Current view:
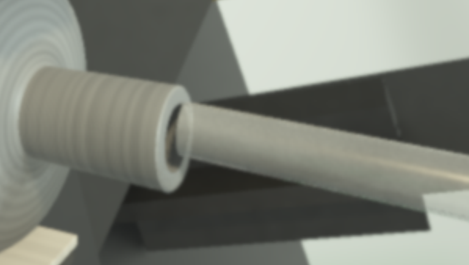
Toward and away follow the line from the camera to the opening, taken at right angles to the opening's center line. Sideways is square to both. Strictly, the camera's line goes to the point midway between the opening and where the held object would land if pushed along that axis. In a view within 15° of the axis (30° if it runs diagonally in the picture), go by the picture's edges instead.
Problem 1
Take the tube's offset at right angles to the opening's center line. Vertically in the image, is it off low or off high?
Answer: High
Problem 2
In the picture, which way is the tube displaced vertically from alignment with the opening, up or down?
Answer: Up
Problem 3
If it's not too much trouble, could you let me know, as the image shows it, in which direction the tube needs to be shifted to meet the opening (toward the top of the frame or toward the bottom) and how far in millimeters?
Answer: Toward the bottom of the frame, 2 mm
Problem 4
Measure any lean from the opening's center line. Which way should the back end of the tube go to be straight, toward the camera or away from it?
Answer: Toward the camera, by 4.5°.
